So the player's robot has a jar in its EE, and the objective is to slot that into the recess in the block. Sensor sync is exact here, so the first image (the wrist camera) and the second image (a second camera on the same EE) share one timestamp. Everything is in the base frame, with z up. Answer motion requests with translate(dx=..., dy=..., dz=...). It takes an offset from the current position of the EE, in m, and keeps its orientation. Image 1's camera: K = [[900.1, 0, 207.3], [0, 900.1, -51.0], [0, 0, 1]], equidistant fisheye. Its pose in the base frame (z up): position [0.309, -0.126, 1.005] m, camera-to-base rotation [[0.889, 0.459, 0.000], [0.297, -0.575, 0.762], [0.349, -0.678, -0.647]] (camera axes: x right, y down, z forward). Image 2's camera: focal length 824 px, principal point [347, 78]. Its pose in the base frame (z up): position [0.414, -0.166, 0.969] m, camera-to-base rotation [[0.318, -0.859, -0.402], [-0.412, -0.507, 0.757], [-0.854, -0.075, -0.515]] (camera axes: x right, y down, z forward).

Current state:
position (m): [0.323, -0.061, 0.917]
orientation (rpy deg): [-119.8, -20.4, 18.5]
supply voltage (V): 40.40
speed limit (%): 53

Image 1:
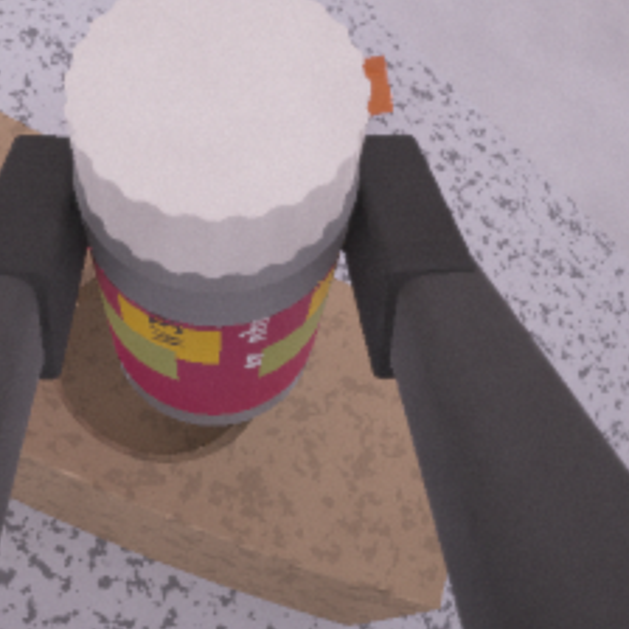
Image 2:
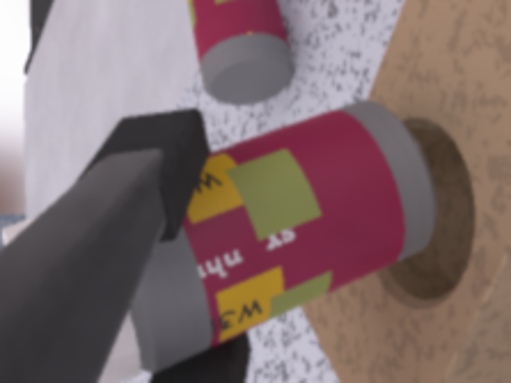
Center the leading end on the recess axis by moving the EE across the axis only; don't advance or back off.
translate(dx=-0.006, dy=-0.004, dz=0.000)
